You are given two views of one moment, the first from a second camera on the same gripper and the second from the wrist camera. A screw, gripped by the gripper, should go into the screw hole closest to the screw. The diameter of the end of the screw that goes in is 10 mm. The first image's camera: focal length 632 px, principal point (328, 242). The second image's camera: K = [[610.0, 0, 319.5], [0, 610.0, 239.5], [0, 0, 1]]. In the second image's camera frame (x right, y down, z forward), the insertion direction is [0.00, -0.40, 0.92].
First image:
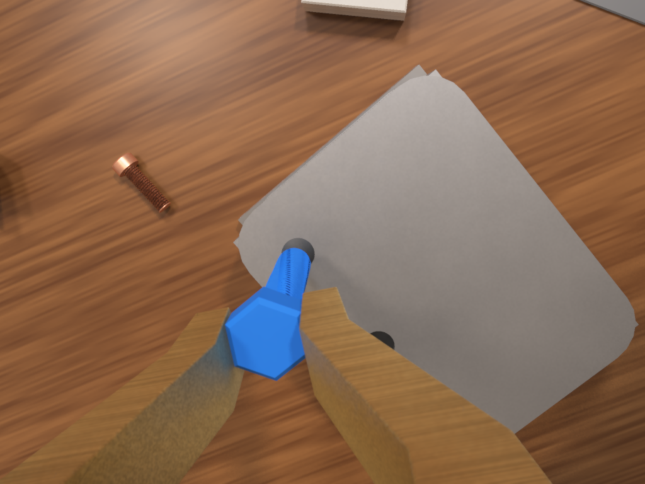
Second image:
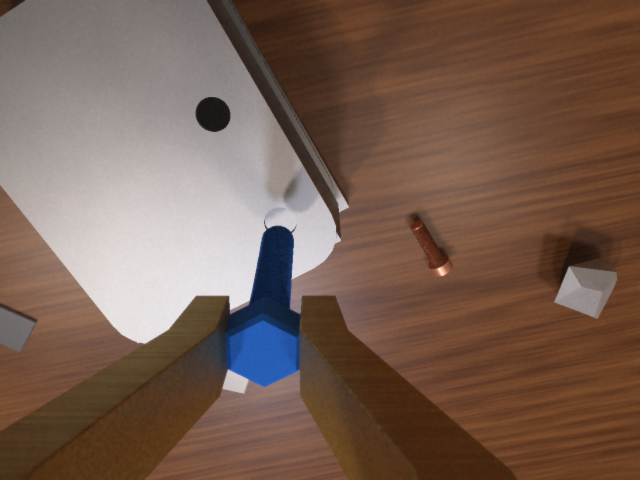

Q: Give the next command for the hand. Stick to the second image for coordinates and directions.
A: It's lined up and straight, so guide it straight in.

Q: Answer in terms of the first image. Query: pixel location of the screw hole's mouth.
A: (298, 254)

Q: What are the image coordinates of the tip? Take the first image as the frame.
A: (294, 263)

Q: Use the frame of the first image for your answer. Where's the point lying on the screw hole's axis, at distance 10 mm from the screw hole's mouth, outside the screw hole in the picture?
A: (295, 261)

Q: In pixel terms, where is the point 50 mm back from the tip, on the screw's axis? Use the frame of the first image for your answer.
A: (274, 319)

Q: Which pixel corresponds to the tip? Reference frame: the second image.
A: (278, 239)

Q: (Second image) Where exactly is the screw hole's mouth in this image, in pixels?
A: (280, 222)

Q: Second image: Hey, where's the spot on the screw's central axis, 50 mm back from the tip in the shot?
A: (267, 322)

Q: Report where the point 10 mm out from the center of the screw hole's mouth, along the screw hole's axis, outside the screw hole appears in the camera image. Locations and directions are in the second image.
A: (278, 234)

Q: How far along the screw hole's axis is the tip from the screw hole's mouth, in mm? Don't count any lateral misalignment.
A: 13.8 mm

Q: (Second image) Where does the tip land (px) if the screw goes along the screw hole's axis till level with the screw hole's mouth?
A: (280, 222)

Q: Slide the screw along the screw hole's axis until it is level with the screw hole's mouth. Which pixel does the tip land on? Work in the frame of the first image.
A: (297, 254)
